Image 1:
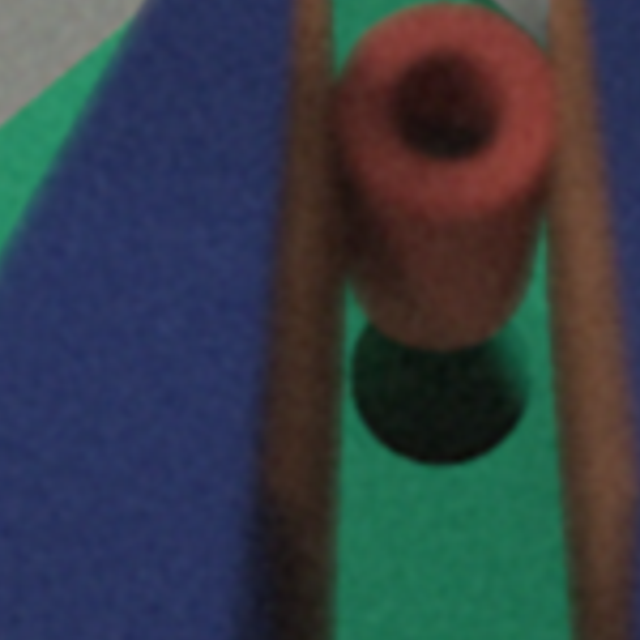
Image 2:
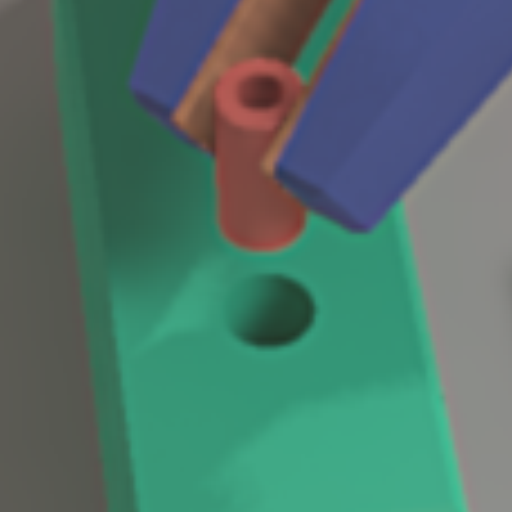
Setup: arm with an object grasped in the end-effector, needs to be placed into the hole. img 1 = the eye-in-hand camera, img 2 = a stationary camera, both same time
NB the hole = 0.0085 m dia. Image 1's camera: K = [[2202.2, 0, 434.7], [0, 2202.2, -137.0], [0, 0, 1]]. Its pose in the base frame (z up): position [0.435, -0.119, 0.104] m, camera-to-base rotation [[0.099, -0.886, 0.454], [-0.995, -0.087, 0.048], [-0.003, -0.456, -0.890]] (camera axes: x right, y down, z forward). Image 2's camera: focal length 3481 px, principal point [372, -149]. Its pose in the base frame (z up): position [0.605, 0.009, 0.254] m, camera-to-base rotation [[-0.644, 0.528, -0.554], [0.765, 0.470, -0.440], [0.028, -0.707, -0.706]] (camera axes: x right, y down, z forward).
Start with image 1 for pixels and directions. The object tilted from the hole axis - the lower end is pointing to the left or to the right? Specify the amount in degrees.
left, 1.2°

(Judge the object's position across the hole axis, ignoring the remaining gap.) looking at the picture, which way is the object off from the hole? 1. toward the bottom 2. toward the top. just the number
2
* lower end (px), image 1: [439, 254]
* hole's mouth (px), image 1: [440, 373]
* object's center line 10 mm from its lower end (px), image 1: [444, 169]
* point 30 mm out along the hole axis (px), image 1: [439, 150]
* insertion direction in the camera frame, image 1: [0.00, 0.46, 0.89]
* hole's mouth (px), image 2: [268, 310]
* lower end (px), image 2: [262, 217]
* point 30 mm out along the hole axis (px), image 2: [271, 89]
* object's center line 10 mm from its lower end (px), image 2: [260, 141]
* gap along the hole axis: 14.5 mm
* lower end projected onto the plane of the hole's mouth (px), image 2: [261, 319]
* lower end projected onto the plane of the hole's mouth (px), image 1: [439, 347]

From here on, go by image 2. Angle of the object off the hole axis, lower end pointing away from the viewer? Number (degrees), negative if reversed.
-0.3
